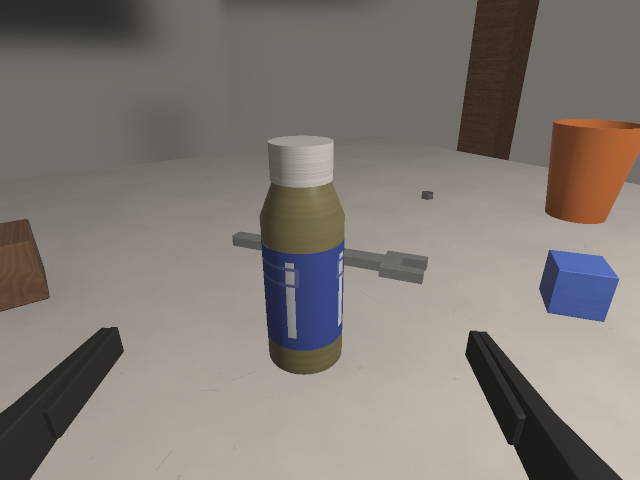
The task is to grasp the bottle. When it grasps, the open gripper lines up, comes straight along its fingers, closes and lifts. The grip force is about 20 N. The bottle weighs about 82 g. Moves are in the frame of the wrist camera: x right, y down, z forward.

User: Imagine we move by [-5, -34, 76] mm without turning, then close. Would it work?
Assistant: Yes

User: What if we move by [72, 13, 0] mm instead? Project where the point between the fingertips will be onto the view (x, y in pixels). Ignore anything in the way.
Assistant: [540, 385]

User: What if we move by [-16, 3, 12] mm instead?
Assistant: [246, 340]

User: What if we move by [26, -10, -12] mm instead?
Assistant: [391, 313]

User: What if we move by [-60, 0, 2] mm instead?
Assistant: [91, 338]
